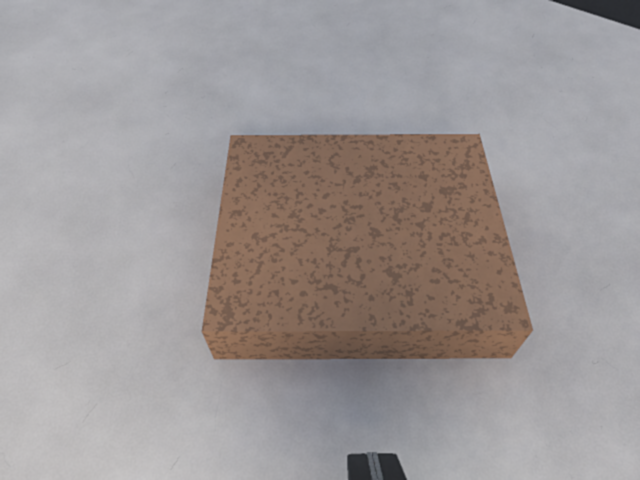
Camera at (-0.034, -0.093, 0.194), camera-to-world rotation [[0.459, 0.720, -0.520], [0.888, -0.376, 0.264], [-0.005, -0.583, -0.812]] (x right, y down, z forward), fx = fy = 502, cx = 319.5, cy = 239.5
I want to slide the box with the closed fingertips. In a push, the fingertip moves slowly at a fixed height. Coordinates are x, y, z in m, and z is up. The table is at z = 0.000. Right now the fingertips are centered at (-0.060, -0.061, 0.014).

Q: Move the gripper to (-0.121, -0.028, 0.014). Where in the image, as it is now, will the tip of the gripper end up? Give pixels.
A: (364, 281)

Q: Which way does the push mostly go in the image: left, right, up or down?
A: up

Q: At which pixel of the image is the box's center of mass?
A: (358, 236)

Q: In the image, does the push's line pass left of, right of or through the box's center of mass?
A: Through it

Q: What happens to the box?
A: It slides along with almost no turn.

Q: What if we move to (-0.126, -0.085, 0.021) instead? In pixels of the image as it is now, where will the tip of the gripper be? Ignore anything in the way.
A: (230, 323)

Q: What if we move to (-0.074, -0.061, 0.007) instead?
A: (350, 429)
